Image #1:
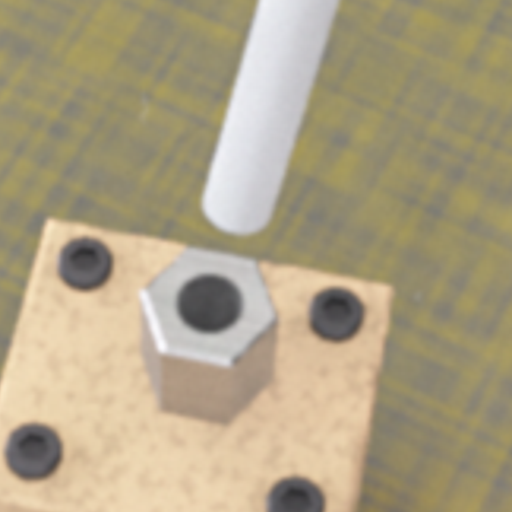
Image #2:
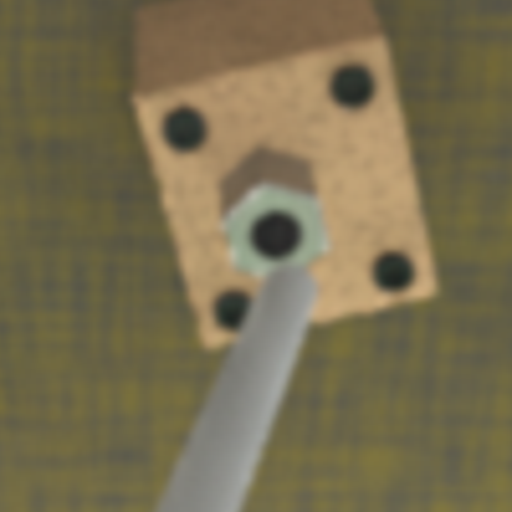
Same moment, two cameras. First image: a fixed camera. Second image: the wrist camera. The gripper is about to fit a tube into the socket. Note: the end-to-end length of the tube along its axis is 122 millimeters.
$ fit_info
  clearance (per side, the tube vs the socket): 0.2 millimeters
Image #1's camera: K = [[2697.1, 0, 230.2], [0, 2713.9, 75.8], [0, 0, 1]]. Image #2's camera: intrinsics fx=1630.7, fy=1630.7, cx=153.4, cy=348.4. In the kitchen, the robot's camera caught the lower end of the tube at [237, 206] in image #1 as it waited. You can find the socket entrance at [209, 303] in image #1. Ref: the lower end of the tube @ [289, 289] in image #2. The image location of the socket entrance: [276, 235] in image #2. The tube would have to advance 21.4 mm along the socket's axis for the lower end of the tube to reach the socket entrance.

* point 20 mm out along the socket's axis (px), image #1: [214, 203]
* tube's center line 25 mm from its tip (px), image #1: [291, 26]
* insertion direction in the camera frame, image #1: [-0.03, 0.55, 0.83]
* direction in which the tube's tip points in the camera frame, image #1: [-0.19, 0.67, 0.72]
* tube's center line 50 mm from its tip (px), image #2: [207, 488]
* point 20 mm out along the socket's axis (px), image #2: [287, 303]
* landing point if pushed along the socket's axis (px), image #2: [277, 217]
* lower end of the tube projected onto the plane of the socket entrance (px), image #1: [230, 314]
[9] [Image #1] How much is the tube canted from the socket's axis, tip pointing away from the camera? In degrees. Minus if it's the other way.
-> -10
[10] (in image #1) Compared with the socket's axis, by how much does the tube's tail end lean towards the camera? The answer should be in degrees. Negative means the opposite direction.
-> -10
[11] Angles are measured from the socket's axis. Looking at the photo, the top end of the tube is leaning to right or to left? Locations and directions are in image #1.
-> right
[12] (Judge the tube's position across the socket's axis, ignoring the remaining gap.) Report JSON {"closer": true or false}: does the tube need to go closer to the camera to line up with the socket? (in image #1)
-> {"closer": false}
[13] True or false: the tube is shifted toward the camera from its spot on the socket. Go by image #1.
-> True
